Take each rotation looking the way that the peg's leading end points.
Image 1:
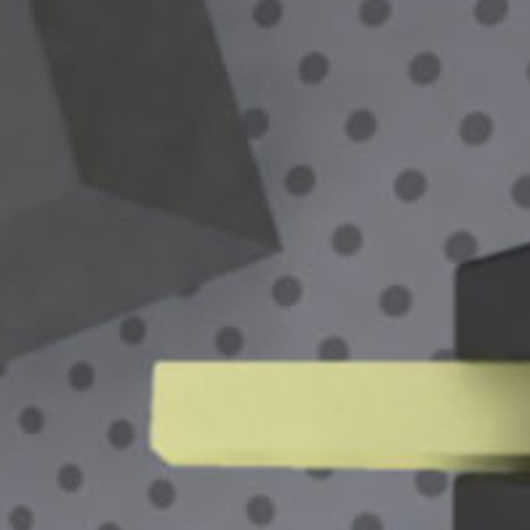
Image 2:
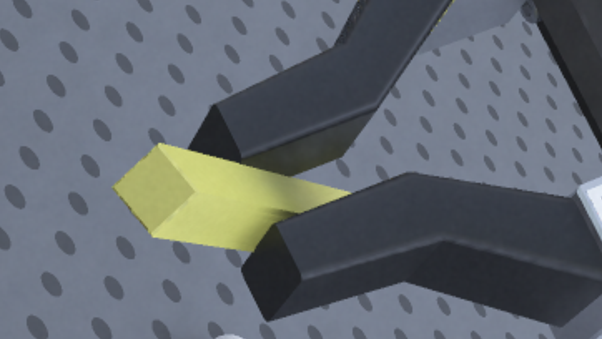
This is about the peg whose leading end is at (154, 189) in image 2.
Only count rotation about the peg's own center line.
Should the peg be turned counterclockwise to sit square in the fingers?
Yes

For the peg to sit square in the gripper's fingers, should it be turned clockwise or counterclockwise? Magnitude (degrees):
13° counterclockwise
